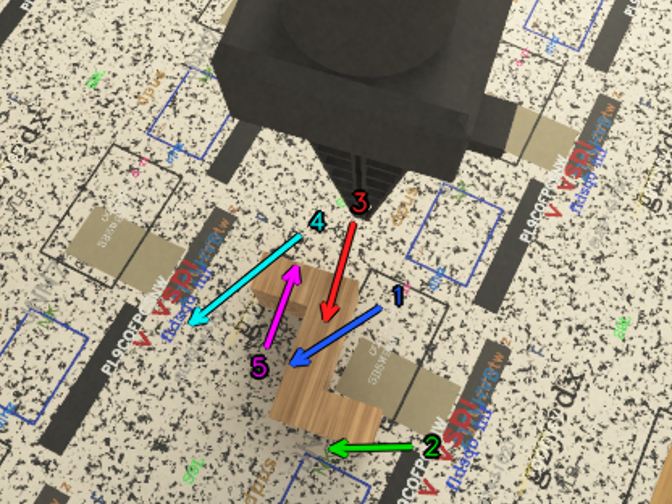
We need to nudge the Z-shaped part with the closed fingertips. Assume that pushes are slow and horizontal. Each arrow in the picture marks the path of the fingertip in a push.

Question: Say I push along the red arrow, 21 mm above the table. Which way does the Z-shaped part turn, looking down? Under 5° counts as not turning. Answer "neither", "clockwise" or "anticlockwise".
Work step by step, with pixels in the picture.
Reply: The push goes from (353, 224) to (326, 318).
In the picture, it goes mostly down.
The center of mass is at (317, 353).
The push's line passes through the center of mass.
Pushing down, through the center of mass, slides it with almost no turn.
Answer: neither
